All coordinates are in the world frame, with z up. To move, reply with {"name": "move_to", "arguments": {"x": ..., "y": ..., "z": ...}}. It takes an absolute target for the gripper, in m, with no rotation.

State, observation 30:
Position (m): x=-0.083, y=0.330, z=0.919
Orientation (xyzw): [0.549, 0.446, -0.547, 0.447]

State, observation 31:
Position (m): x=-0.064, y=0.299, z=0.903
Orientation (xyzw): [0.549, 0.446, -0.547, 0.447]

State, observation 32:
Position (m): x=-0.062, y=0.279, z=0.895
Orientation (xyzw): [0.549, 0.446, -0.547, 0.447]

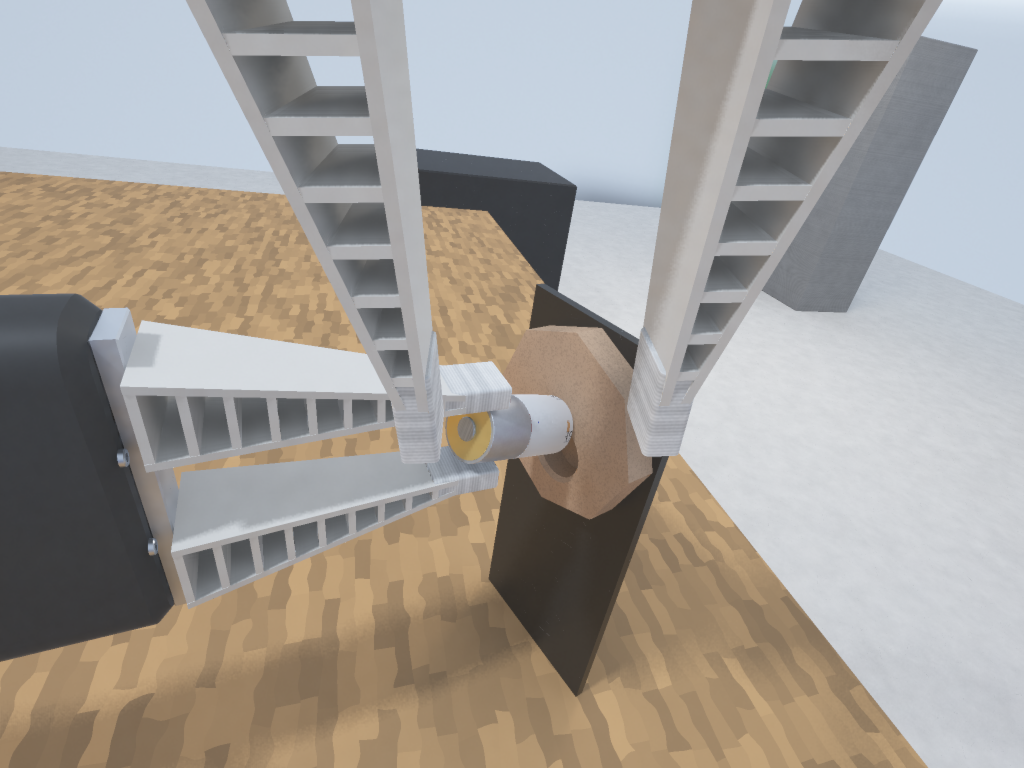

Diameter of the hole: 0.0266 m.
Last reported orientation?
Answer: [0.549, 0.446, -0.547, 0.447]
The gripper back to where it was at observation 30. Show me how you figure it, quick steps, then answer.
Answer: Now at x=-0.062, y=0.279, z=0.895
Move by x=-0.021, y=0.051, z=0.024
x: -0.062 - 0.021 = -0.083
y: 0.279 + 0.051 = 0.330
z: 0.895 + 0.024 = 0.919
Final answer: {"name": "move_to", "arguments": {"x": -0.083, "y": 0.330, "z": 0.919}}
